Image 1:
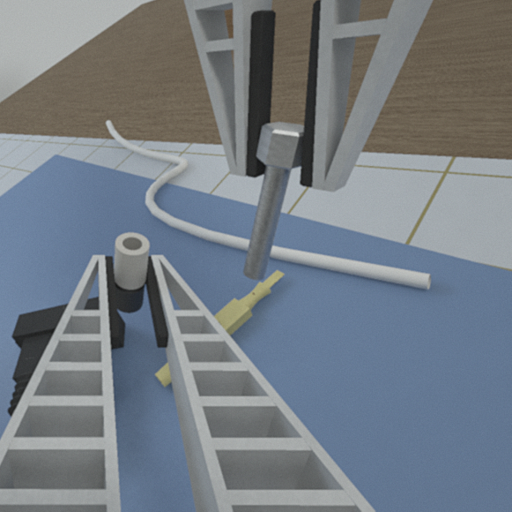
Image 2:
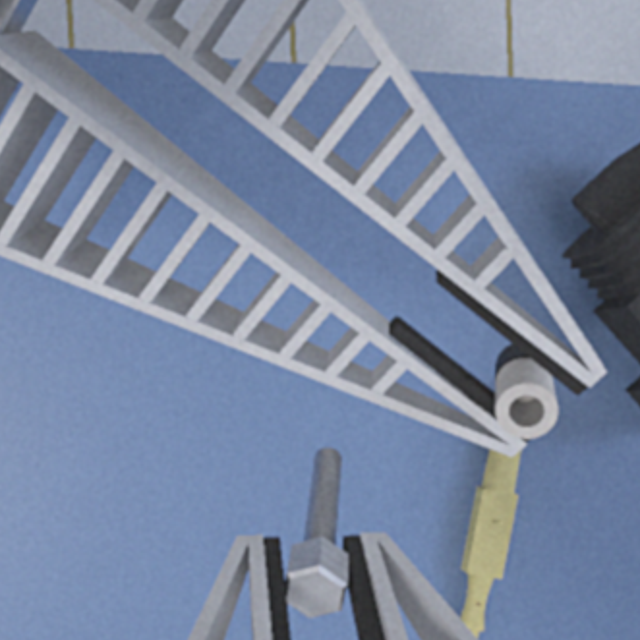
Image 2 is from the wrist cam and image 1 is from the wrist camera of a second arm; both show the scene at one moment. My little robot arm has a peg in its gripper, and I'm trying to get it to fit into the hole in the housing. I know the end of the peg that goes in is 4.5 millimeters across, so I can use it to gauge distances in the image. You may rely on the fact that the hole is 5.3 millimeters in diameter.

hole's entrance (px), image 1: (132, 243)
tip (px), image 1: (253, 273)
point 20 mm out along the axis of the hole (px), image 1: (137, 179)
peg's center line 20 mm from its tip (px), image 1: (273, 189)
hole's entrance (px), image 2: (526, 411)
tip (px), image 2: (328, 459)
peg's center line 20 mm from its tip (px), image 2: (320, 535)
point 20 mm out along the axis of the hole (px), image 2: (531, 465)
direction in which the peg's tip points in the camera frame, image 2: [0.16, -0.47, 0.87]
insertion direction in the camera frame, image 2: [0.27, -0.35, 0.89]
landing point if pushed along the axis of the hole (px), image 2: (335, 442)
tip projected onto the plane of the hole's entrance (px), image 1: (246, 296)

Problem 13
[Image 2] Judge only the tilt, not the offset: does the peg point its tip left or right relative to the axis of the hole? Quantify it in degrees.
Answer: 7° left

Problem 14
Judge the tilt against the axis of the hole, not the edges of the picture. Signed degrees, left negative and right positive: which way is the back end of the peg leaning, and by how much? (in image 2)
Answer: +7°

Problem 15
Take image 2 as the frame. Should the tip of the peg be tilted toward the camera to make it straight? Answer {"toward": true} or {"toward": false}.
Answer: {"toward": false}

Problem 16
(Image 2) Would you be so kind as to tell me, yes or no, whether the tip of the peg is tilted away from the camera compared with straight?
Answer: No

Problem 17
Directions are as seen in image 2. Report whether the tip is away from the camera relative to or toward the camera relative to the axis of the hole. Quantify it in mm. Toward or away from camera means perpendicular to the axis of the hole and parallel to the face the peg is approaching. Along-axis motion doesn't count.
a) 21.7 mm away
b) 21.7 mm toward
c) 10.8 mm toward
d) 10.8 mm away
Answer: d

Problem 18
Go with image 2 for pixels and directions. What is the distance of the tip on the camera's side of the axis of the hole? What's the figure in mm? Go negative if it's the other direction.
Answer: -10.8
